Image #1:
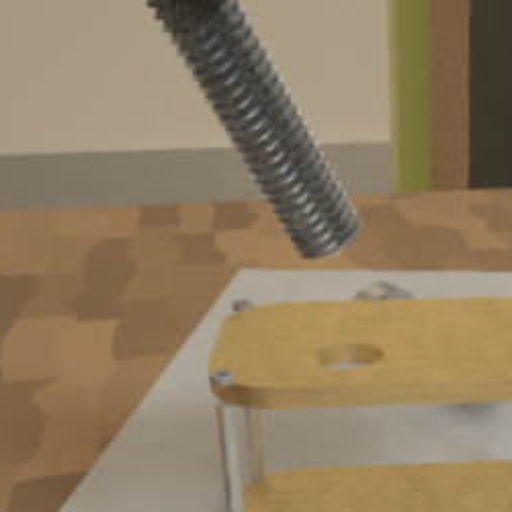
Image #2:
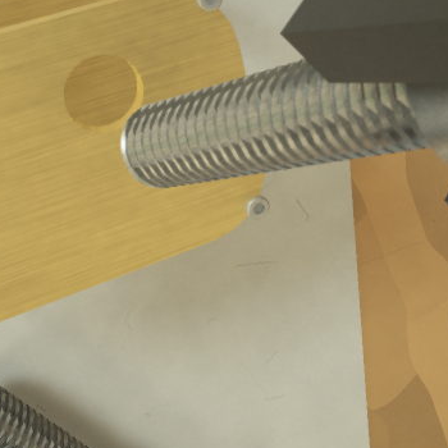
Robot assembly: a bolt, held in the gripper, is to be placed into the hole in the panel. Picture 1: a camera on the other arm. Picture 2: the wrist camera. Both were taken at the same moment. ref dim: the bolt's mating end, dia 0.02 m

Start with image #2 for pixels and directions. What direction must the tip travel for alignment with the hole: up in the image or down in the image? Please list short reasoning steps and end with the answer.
Tip at (155, 146), hole at (104, 93)
Gap along the axis ≈ 31.8 mm
Pushed straight in, it lands at (122, 113)
Its miss has a component of 21.3 px down in the image
Scale that way ≈ 3.74 px/mm
Offset = 21.3 / 3.74 = 5.7 mm
So: up

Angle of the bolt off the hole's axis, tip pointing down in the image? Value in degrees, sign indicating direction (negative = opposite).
+20

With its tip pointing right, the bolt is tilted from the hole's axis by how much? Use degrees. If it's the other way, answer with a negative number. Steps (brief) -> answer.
Tip at (155, 146)
50 mm back along its center line: (305, 113)
If it were straight, that would be at (231, 223)
The difference has a component of 88.3 px right
At about 5.15 px/mm, that's 88.3 / 5.15 = 17.1 mm
Its back end leans asin(17.1 / 50) = 20° that way, so its tip points left
So: -20

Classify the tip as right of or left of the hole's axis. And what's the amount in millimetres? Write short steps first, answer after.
Tip at (155, 146), hole at (104, 93)
Gap along the axis ≈ 31.8 mm
Pushed straight in, it lands at (122, 113)
Its miss has a component of 17.7 px right
Scale that way ≈ 3.84 px/mm
Offset = 17.7 / 3.84 = 4.6 mm
So: right, 4.6 mm
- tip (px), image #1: (330, 239)
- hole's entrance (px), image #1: (347, 355)
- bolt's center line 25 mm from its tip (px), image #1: (287, 164)
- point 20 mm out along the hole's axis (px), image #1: (344, 287)
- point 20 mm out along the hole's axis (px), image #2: (122, 112)
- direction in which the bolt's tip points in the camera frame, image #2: [-0.66, 0.16, 0.74]
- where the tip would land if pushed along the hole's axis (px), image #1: (335, 347)

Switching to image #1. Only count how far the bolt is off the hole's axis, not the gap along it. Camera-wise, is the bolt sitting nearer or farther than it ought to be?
farther

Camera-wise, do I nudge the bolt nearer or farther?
nearer
